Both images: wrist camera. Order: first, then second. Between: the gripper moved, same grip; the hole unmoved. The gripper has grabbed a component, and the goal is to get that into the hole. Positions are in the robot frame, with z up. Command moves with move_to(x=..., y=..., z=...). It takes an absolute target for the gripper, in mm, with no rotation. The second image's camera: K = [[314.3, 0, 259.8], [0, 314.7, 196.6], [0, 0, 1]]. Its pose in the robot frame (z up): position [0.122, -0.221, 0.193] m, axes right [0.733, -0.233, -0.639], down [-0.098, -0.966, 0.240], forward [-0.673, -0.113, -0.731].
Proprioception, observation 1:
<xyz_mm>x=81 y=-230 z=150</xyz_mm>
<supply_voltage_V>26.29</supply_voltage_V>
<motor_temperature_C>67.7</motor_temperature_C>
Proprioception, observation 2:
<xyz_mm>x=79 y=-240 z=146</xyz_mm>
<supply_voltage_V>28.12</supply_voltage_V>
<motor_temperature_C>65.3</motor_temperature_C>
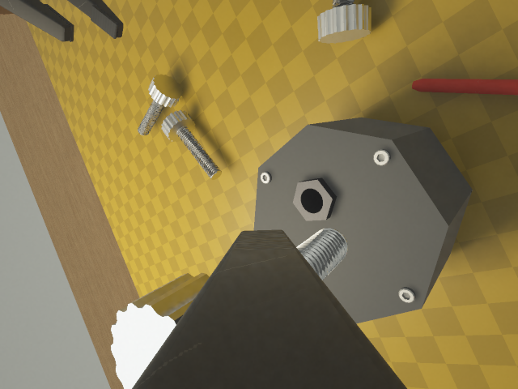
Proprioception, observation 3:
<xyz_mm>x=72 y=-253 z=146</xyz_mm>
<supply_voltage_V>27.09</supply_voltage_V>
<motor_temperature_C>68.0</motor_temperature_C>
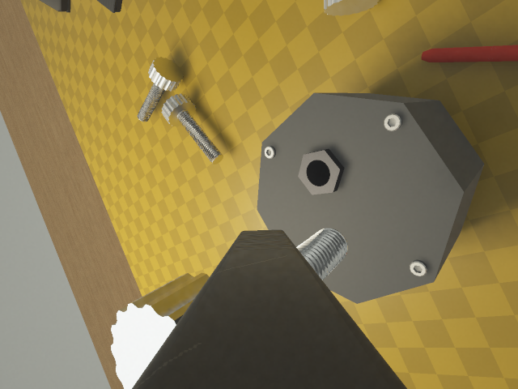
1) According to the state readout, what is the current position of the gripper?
x=72 y=-253 z=146
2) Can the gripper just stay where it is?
move_to(x=72, y=-253, z=146)
